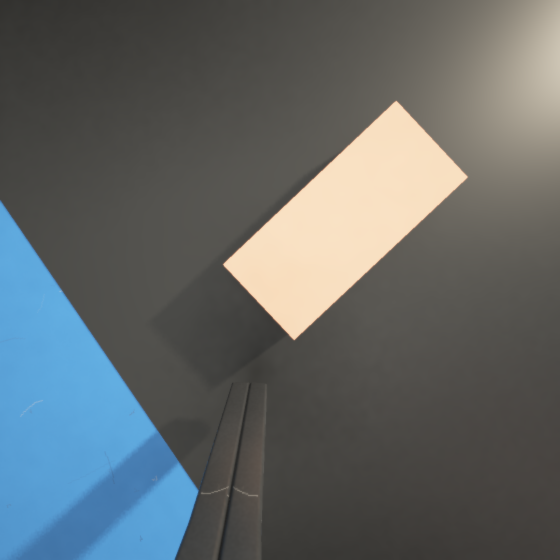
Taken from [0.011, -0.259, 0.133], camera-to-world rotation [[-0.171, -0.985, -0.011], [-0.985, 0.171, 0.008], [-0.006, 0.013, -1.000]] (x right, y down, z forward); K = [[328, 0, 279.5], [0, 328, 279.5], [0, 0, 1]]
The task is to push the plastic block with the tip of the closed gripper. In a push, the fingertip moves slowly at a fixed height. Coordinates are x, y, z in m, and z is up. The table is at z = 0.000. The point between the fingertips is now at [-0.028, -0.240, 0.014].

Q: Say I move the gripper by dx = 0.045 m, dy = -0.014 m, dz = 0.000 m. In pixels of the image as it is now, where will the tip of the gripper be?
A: [266, 263]

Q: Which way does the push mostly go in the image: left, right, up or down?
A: up

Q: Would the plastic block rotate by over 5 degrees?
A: Yes.

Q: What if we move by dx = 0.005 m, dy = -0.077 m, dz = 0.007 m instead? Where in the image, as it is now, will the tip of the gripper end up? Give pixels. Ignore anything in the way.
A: [467, 346]

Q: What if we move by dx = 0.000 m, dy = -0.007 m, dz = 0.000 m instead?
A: [270, 388]

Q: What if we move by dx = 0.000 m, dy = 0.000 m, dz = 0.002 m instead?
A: [249, 392]
